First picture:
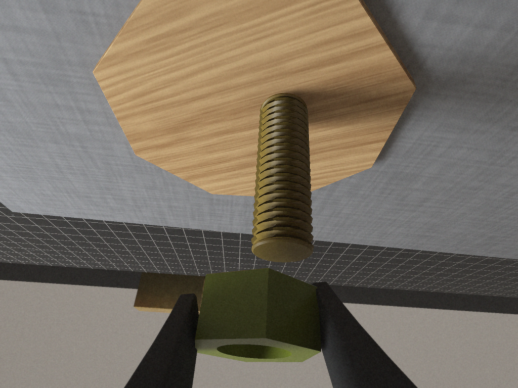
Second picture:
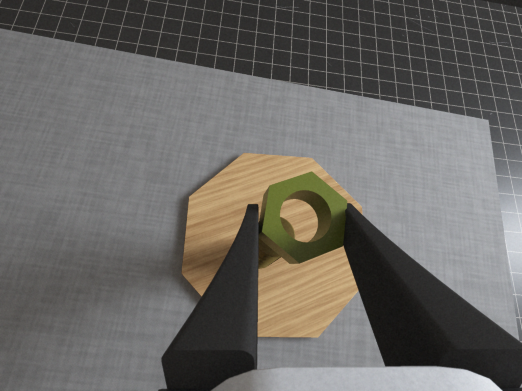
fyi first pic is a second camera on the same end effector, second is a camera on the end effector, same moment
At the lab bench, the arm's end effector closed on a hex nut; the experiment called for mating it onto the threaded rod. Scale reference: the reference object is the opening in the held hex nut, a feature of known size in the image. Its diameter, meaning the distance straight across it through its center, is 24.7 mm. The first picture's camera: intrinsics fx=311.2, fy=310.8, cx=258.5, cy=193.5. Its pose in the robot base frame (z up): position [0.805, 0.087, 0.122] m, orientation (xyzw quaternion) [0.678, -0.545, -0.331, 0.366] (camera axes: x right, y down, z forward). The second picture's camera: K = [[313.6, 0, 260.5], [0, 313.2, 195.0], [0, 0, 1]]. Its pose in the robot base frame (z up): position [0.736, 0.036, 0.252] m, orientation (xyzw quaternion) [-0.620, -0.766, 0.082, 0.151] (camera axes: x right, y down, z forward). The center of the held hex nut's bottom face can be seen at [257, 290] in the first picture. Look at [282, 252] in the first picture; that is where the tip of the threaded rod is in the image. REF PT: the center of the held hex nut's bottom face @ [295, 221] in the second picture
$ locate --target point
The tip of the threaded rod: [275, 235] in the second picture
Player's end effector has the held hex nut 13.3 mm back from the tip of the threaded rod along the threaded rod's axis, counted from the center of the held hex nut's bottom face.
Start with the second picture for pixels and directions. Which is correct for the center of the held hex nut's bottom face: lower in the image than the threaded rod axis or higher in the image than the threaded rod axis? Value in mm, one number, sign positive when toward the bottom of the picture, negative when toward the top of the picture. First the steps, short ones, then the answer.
Leading end at [295, 221], threaded rod at [275, 235]
Gap along the axis ≈ 13.3 mm
Pushed straight on, it lands at [290, 227]
Its miss has a component of 8.6 px toward the top of the picture
Scale that way ≈ 1.74 px/mm
Offset = 8.6 / 1.74 = 4.9 mm
Answer: -4.9
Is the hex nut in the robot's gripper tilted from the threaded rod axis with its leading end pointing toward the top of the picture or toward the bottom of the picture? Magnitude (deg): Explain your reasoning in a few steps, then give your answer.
Leading end at [295, 221]
20 mm back along its center line: [305, 215]
If it were straight, that would be at [305, 211]
The difference has a component of 3.9 px toward the bottom of the picture
At about 2.06 px/mm, that's 3.9 / 2.06 = 1.9 mm
Its rear end leans asin(1.9 / 20) = 5° that way, so its leading end points toward the top of the picture
Answer: 5 degrees up
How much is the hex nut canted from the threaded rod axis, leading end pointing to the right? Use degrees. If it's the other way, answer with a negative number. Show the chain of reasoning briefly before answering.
Leading end at [295, 221]
20 mm back along its center line: [305, 215]
If it were straight, that would be at [305, 211]
The difference has a component of 0.3 px to the right
At about 2.08 px/mm, that's 0.3 / 2.08 = 0.1 mm
Its rear end leans asin(0.1 / 20) = 0° that way
Answer: 0
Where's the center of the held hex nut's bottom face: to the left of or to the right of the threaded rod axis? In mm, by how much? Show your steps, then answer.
Leading end at [295, 221], threaded rod at [275, 235]
Gap along the axis ≈ 13.3 mm
Pushed straight on, it lands at [290, 227]
Its miss has a component of 14.7 px to the right
Scale that way ≈ 1.74 px/mm
Offset = 14.7 / 1.74 = 8.4 mm
Answer: 8.4 mm right
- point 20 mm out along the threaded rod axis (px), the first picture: [281, 308]
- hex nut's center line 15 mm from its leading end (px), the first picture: [255, 334]
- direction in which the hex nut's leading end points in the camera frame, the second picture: [-0.14, 0.22, 0.97]
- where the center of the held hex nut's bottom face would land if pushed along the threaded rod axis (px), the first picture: [259, 256]
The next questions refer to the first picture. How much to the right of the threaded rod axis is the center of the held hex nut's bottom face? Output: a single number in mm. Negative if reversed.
-8.5
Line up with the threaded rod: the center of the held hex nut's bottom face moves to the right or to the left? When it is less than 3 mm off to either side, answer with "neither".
right
